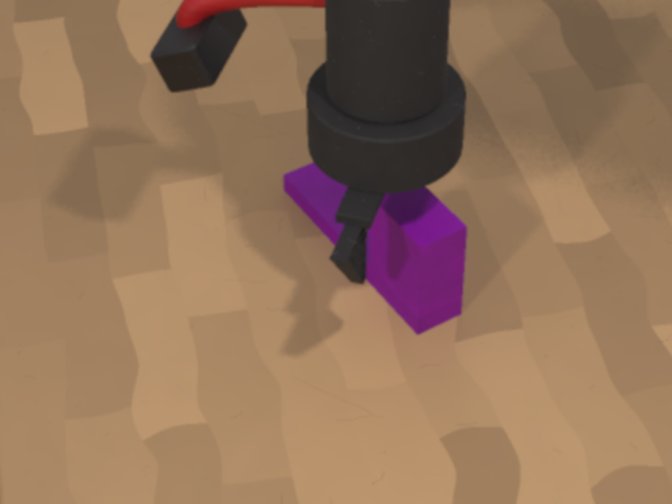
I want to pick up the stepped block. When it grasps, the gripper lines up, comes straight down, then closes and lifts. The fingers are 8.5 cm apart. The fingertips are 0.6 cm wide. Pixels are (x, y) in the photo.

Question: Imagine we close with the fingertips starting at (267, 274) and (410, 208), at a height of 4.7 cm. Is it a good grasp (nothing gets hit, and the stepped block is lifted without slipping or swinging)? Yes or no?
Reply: No
